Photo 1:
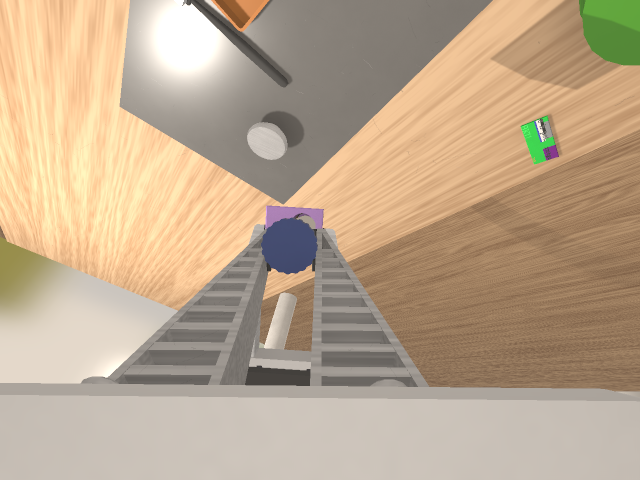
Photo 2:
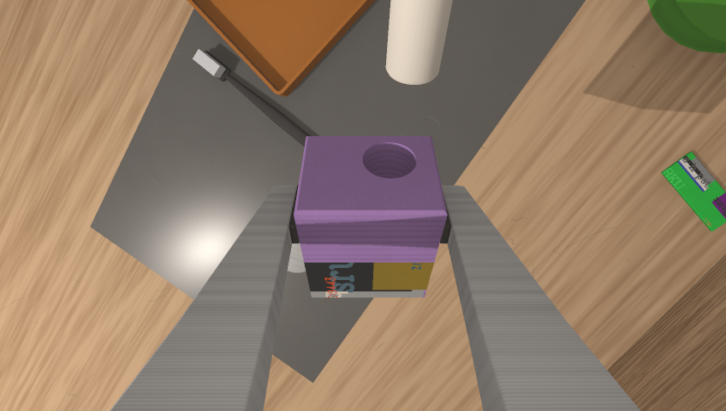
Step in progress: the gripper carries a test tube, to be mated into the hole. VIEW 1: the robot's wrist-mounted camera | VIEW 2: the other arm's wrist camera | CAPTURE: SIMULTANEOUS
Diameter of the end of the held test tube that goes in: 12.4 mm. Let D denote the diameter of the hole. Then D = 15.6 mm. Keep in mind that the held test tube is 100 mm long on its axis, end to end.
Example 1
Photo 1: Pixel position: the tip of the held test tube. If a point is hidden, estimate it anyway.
x=305, y=226
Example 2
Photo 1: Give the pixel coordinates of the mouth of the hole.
x=302, y=224
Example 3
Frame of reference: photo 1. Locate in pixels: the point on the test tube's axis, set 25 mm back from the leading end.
x=303, y=228
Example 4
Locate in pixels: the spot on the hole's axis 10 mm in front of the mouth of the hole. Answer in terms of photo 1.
x=301, y=225
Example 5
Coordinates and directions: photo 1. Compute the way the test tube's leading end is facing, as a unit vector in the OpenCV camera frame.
[0.00, -0.10, 0.99]
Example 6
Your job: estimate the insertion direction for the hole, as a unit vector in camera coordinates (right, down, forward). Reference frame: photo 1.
[0.02, -0.10, 1.00]
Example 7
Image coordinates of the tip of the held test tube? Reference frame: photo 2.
x=411, y=72
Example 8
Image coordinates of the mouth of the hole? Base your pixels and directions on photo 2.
x=389, y=159
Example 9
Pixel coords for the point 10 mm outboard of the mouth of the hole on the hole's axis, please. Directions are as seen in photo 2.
x=391, y=131
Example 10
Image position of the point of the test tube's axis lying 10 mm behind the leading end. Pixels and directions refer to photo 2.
x=417, y=28
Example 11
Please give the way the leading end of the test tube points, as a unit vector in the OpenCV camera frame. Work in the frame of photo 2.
[-0.02, 0.66, 0.75]
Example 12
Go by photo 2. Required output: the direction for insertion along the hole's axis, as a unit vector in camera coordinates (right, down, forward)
[0.00, 0.66, 0.75]
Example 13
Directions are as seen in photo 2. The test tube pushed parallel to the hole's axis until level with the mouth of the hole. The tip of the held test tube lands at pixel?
x=402, y=157
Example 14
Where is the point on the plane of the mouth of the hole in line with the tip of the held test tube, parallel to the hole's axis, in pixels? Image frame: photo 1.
x=307, y=224
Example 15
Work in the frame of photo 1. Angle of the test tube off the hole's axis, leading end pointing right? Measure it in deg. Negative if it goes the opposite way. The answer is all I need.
-1
